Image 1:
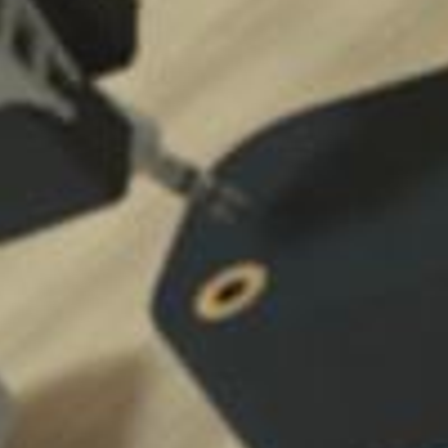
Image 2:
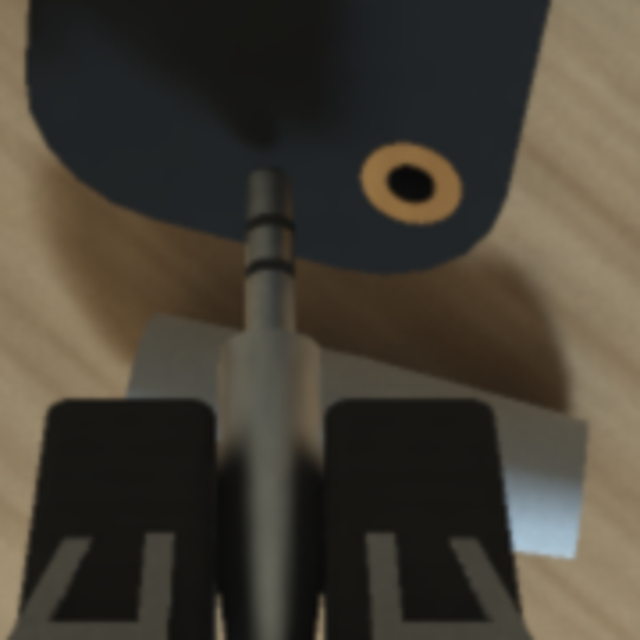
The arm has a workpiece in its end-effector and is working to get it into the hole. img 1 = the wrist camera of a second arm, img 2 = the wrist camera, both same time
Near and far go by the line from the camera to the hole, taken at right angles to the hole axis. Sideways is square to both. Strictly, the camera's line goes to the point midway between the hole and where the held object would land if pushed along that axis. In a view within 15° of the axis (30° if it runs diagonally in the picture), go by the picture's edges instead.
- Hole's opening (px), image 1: [231, 291]
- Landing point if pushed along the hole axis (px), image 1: [250, 228]
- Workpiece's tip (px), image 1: [239, 212]
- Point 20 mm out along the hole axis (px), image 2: [359, 394]

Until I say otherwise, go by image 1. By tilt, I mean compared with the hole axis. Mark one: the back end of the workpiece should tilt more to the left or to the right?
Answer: right

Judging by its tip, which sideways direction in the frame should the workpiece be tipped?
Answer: Left
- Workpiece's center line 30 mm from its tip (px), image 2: [270, 599]

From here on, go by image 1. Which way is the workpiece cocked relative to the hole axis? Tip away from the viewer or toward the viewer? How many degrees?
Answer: Away, 5°

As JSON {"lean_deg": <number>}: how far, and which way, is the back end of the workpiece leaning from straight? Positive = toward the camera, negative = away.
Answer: {"lean_deg": 5}
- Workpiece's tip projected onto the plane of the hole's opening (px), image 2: [277, 154]
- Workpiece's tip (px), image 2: [270, 175]

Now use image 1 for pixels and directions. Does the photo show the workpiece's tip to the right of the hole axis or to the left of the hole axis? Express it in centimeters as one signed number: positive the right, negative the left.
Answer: 0.5
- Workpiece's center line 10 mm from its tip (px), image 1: [166, 168]

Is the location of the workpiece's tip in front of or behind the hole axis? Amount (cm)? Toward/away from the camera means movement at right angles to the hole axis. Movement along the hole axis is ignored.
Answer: Behind, 0.9 cm

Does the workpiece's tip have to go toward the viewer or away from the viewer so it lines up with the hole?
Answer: Toward
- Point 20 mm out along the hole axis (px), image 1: [129, 148]
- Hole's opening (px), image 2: [411, 183]

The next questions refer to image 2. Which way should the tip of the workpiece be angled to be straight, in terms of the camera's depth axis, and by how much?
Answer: Away from the camera, 13°

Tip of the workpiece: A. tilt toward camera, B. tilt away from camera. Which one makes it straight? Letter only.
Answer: B
